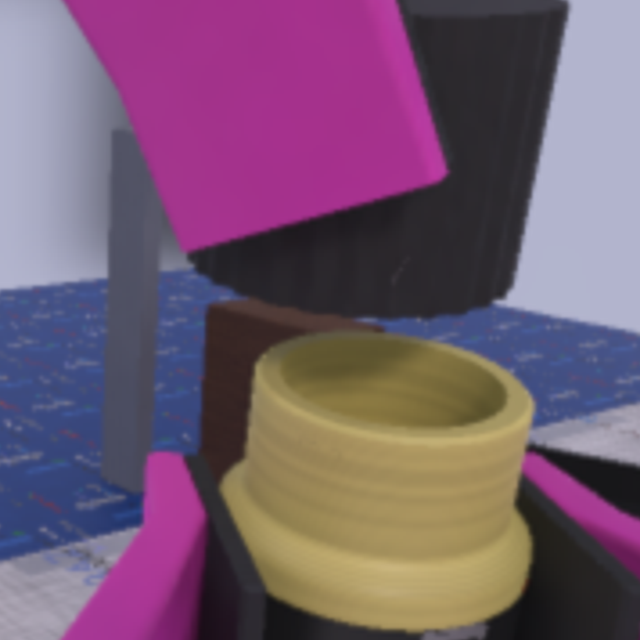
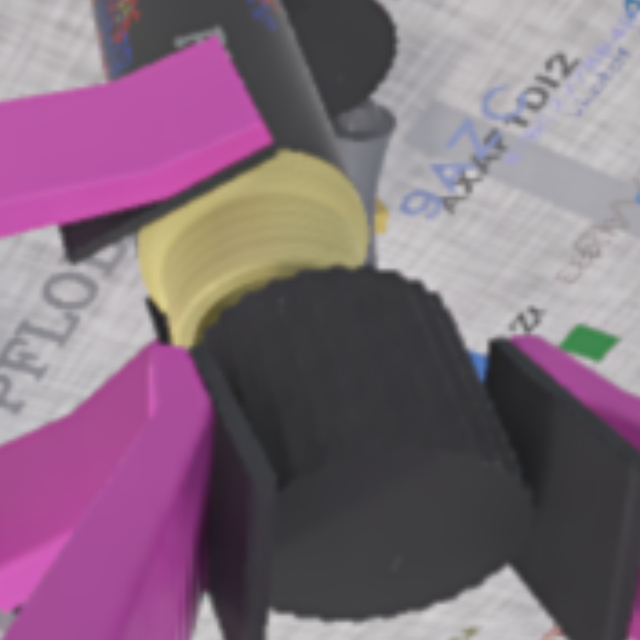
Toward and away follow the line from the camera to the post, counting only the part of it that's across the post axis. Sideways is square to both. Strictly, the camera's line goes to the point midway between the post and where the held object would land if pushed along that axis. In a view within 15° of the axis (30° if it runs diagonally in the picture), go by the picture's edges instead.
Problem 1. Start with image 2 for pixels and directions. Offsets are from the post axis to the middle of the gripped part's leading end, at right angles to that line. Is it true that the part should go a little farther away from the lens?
Yes
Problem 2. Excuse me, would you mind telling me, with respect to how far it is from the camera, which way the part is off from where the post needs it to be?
Too near the camera
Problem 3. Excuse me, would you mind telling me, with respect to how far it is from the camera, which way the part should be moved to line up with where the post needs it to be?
Farther from the camera
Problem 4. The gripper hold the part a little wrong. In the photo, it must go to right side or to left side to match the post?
Left side
